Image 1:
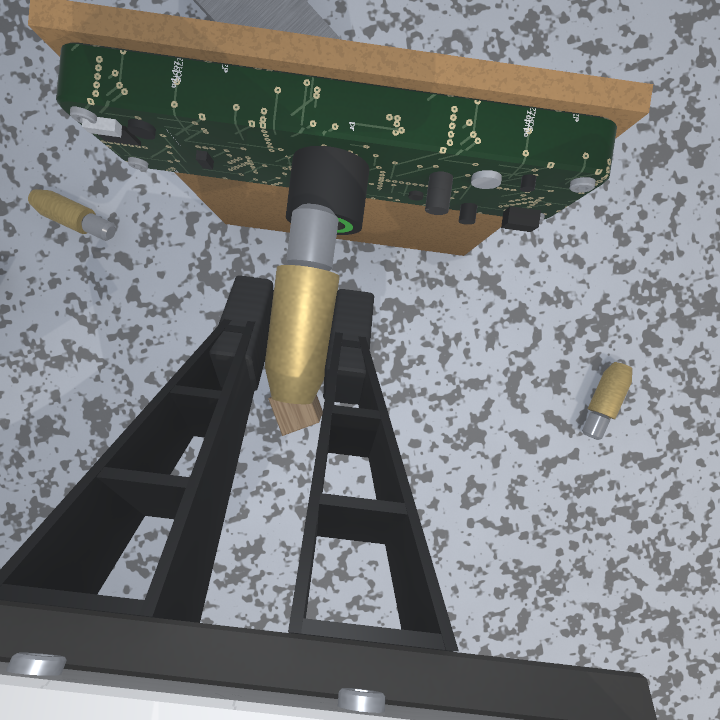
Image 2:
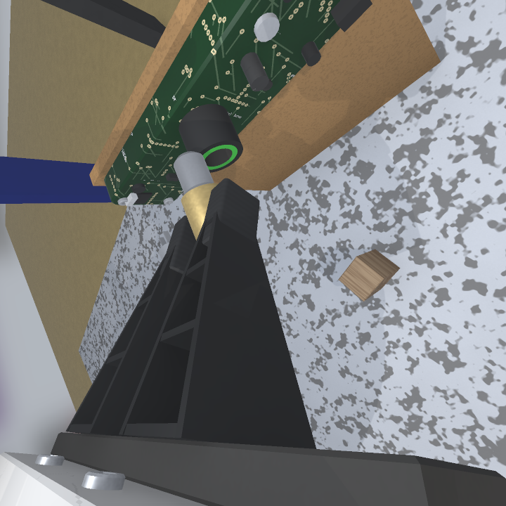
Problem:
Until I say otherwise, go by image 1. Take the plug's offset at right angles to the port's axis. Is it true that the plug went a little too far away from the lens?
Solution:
No

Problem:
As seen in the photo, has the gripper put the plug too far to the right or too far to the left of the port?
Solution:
It has put it too far to the left.

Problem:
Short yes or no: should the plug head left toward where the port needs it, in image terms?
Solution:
No
